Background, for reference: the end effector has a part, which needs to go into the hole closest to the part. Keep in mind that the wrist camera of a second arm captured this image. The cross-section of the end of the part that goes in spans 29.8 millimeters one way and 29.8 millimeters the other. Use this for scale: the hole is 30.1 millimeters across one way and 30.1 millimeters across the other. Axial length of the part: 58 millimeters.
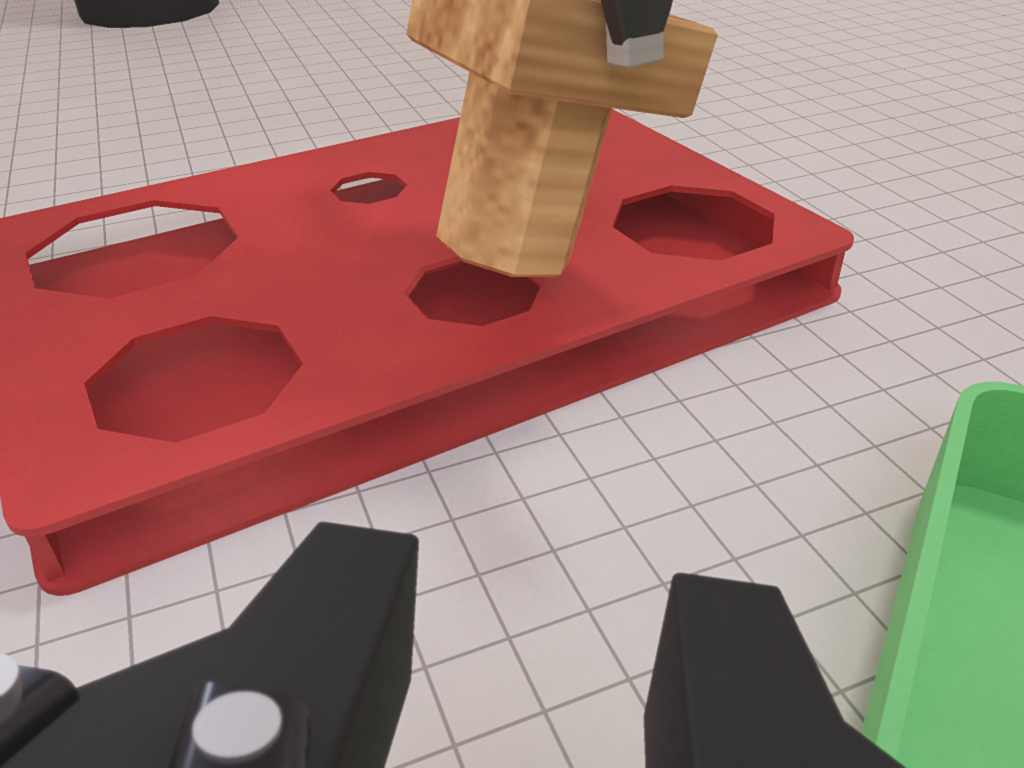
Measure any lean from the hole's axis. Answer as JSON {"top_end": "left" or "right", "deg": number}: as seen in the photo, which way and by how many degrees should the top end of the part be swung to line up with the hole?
{"top_end": "left", "deg": 14.7}
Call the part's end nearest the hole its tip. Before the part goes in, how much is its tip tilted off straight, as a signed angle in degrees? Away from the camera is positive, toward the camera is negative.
-9.0°
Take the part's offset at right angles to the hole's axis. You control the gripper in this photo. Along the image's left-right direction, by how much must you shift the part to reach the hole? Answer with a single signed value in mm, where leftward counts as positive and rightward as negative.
+7.1 mm
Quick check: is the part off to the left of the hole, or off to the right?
It's off to the right.
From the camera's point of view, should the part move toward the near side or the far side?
Toward the far side.
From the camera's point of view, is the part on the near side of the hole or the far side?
The near side.
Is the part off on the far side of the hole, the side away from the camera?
No
